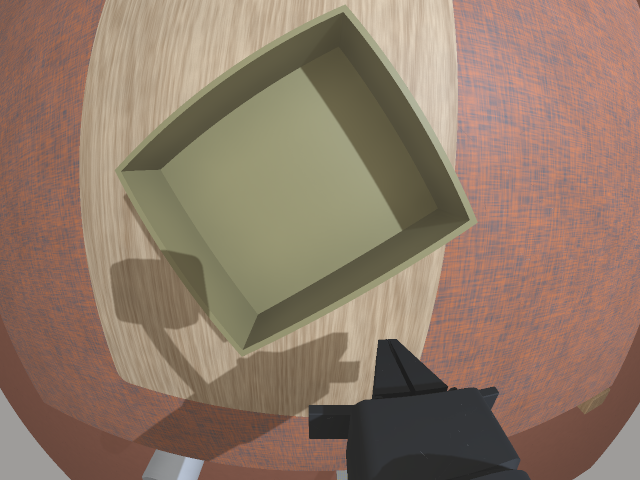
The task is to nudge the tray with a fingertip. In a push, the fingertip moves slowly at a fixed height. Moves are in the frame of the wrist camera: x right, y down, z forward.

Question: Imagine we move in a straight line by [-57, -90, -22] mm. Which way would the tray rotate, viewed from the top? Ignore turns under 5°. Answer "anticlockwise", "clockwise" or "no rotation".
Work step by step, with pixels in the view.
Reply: The push goes from [385, 348] to [288, 196].
In the view, it goes mostly up.
The center of mass is at [291, 184]. Projected to the push's height, it's at [285, 187].
The push's line passes through the center of mass.
Pushing up, through the center of mass, slides it with almost no turn.
Answer: no rotation
